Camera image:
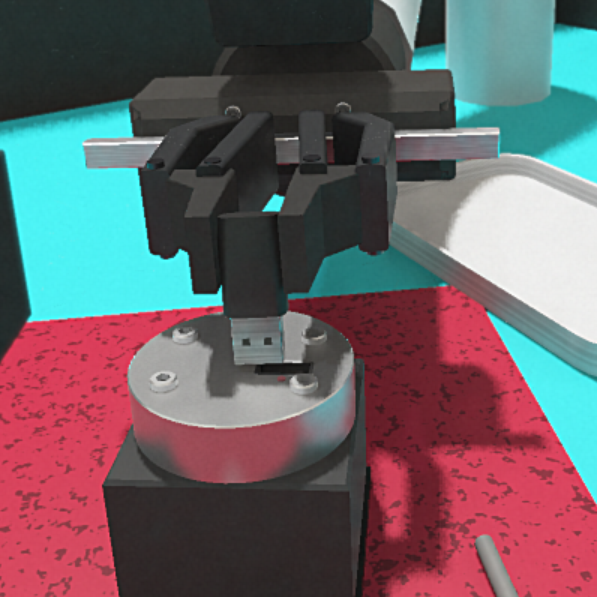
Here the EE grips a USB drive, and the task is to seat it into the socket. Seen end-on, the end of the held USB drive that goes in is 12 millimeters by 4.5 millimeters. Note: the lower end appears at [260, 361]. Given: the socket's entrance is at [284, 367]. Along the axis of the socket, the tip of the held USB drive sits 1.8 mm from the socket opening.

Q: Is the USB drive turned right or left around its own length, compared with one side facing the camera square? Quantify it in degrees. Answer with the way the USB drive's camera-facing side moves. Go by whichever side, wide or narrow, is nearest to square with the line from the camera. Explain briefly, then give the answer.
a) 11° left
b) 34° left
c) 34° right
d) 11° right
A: Across its lower end, its midline runs from [236, 362] to [284, 360]
Square to the camera, that would run from [235, 364] to [285, 359]
So it's rolled about 11° left
=> a

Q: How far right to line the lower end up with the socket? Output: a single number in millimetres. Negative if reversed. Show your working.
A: Lower end at [260, 361], socket at [284, 367]
Gap along the axis ≈ 1.8 mm
Pushed straight in, it lands at [260, 368]
Its miss has a component of 23.4 px left
Scale that way ≈ 4.12 px/mm
Offset = 23.4 / 4.12 = 5.7 mm
=> +5.7

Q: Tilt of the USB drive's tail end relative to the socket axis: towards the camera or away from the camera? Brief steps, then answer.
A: If it were straight, the USB drive would be seen about 59° from end-on
It's seen about 72° from end-on
Its tail end leans 72 - 59 = 13° away from the camera, so its lower end points towards the camera
=> Away

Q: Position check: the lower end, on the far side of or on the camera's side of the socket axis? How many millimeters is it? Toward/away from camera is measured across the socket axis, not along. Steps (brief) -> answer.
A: Lower end at [260, 361], socket at [284, 367]
Gap along the axis ≈ 1.8 mm
Pushed straight in, it lands at [260, 368]
Its miss has a component of 1.8 px away from the camera
Scale that way ≈ 2.15 px/mm
Offset = 1.8 / 2.15 = 0.8 mm
=> Far side, 0.8 mm

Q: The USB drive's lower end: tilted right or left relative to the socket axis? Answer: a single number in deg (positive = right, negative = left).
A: +1
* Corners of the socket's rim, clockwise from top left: [260, 362], [310, 363], [308, 373], [257, 372]
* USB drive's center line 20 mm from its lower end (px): [253, 281]
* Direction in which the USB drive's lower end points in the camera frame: [0.06, 0.98, 0.17]
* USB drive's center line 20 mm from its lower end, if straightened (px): [255, 287]
